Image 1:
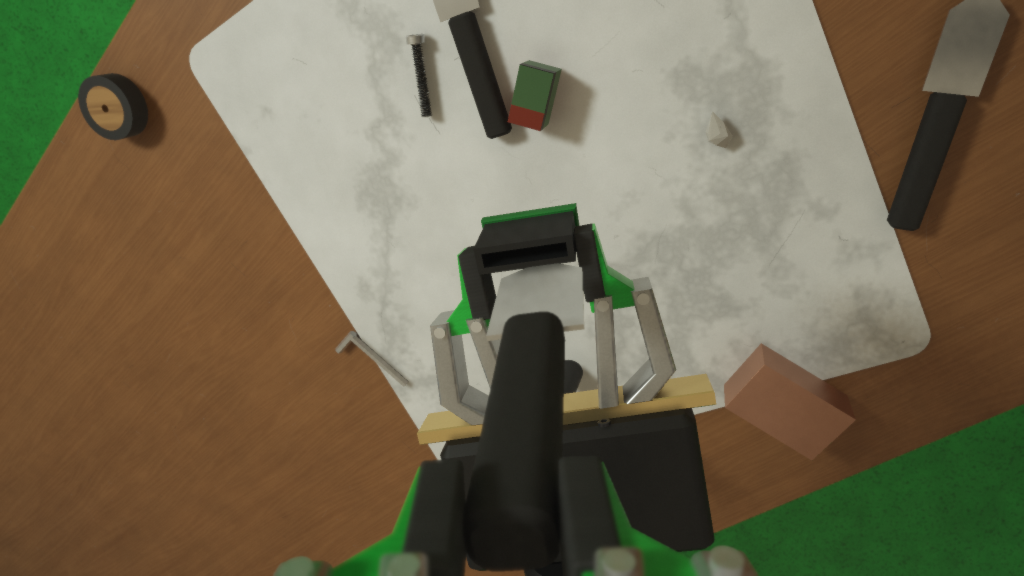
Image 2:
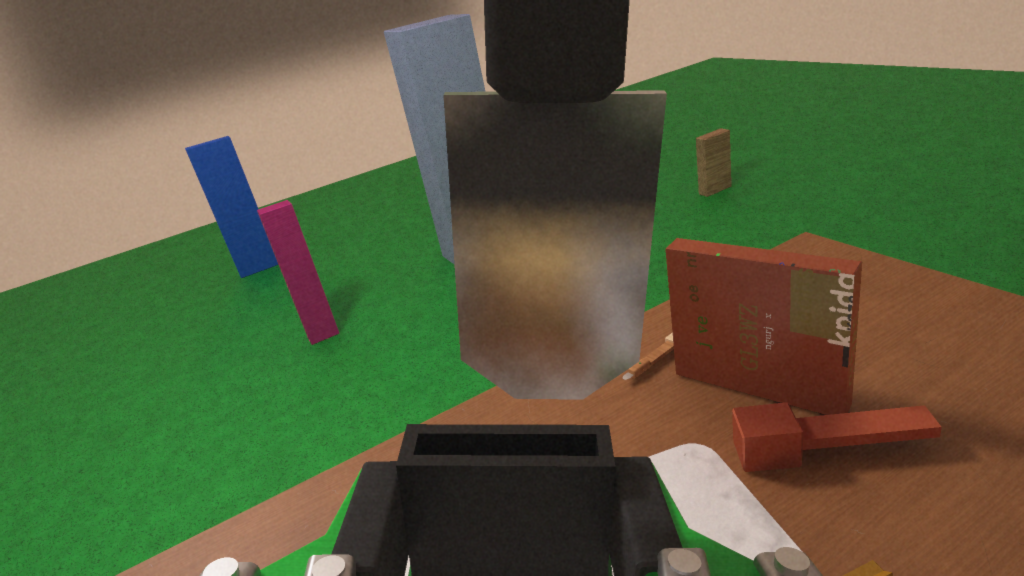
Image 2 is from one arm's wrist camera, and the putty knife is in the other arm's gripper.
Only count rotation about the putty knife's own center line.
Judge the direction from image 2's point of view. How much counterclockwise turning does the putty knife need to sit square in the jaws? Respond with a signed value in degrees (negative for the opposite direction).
-9

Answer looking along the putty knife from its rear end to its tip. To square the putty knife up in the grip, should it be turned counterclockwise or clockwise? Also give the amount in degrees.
clockwise, 9°

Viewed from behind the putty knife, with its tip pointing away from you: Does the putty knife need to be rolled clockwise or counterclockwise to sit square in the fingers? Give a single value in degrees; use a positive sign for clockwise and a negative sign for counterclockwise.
9

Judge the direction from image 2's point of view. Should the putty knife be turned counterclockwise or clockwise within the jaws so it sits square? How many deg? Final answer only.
clockwise, 9°
